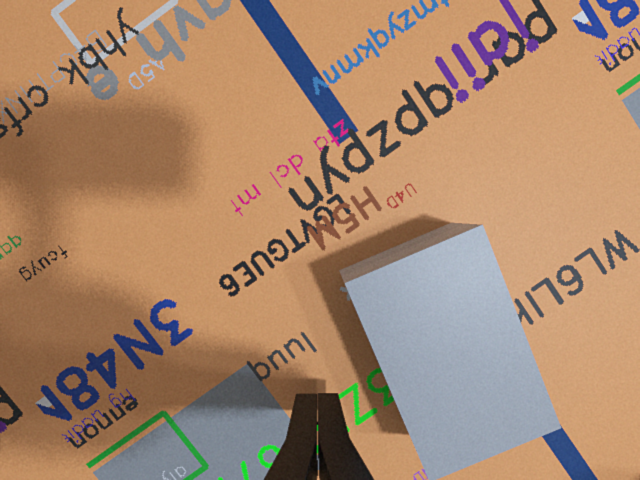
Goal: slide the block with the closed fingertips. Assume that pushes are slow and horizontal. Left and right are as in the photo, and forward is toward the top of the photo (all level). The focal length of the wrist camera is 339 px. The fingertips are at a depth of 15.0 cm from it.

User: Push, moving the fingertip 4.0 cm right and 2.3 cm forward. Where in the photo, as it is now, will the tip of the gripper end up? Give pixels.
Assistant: [408, 357]

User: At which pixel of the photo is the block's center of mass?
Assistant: [441, 342]

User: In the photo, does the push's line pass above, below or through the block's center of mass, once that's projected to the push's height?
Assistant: Through it

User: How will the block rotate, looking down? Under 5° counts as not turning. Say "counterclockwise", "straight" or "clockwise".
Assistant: straight
